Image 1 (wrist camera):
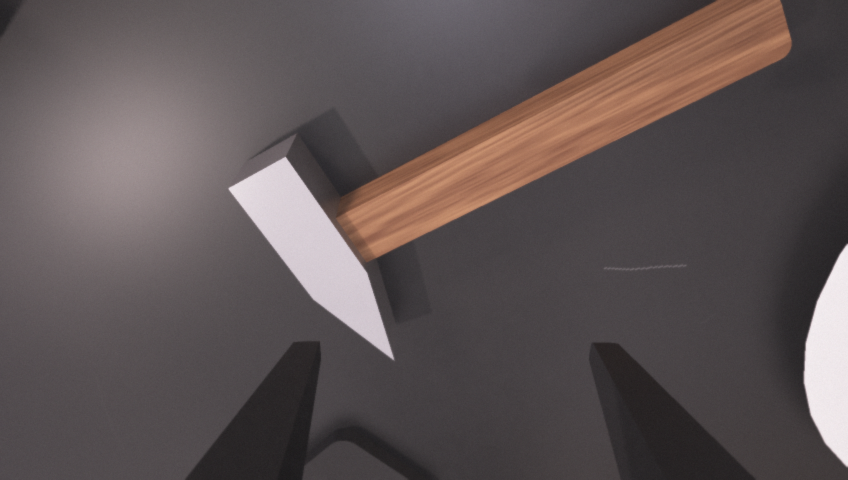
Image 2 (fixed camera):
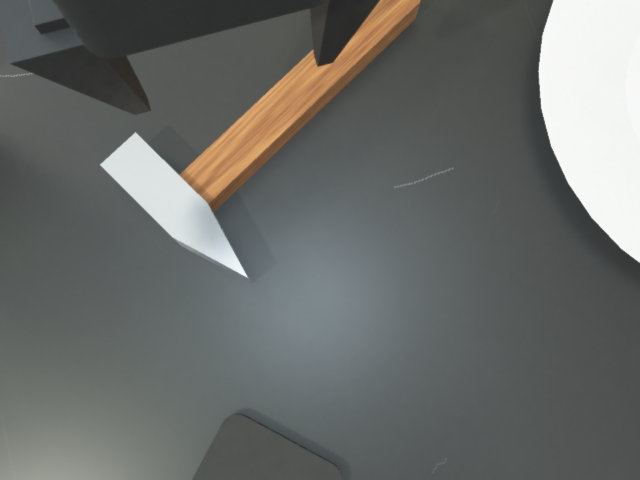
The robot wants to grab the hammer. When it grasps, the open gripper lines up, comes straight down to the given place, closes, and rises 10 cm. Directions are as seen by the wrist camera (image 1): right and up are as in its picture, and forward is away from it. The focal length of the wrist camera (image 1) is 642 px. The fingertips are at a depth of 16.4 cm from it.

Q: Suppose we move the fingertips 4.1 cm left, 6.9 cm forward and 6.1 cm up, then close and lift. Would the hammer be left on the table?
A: Yes

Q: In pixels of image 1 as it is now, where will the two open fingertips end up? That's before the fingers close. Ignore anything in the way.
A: [238, 149] and [427, 150]
